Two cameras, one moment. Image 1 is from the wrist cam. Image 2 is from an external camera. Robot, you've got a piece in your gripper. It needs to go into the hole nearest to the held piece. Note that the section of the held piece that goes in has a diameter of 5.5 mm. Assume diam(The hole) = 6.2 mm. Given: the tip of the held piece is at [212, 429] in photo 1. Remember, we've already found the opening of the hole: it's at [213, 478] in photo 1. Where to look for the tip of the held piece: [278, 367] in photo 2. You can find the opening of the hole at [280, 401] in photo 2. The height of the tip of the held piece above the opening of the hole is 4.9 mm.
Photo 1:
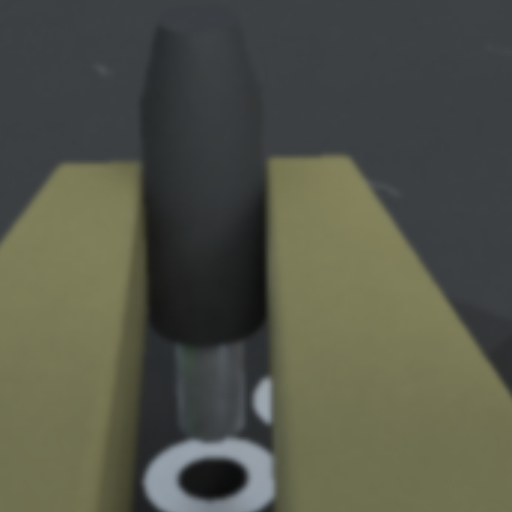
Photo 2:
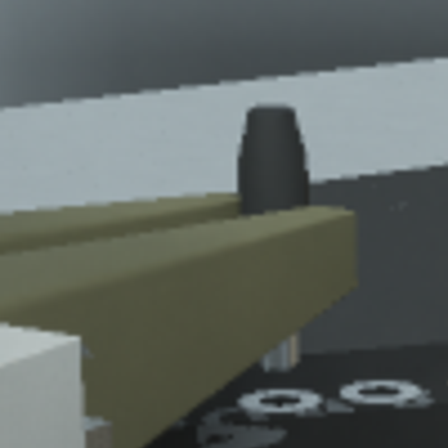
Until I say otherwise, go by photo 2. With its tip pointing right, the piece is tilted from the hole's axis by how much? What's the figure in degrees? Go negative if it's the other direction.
0
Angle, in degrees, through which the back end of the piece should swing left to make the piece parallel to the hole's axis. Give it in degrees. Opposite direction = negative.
0
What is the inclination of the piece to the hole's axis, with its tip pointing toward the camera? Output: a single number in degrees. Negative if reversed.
0
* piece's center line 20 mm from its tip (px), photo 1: [205, 216]
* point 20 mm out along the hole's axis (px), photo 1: [206, 269]
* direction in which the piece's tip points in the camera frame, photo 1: [0.01, 0.95, 0.31]
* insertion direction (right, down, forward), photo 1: [0.01, 0.95, 0.31]
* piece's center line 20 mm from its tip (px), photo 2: [274, 230]
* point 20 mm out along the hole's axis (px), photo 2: [276, 264]
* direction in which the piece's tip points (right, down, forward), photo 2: [0.00, 0.96, 0.29]
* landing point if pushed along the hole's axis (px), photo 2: [279, 401]
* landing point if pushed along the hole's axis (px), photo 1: [213, 479]
